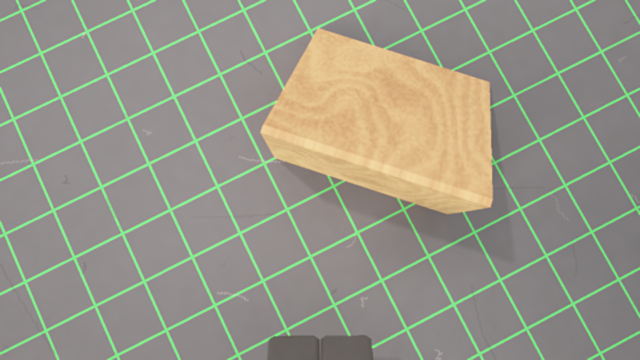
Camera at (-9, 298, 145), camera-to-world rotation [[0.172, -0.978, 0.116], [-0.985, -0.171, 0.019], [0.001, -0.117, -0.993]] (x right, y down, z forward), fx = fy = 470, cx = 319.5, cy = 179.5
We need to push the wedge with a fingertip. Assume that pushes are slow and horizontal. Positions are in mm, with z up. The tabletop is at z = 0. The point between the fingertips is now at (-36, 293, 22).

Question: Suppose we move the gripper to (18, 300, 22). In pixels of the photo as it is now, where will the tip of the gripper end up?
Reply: (328, 133)

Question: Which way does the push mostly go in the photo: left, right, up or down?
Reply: up

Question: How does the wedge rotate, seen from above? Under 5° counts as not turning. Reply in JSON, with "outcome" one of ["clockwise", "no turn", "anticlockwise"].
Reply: {"outcome": "clockwise"}

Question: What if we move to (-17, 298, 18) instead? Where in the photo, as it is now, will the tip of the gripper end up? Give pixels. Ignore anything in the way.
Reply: (315, 262)
